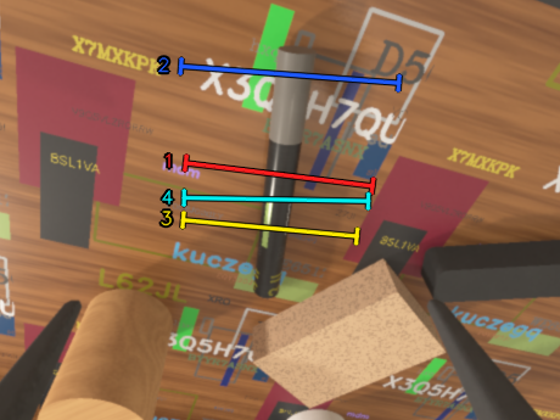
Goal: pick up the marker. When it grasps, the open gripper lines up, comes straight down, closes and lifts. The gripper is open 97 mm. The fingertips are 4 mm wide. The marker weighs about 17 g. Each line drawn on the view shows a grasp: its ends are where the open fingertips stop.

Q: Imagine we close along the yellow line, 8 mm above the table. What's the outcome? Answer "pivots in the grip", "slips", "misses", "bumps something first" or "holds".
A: holds
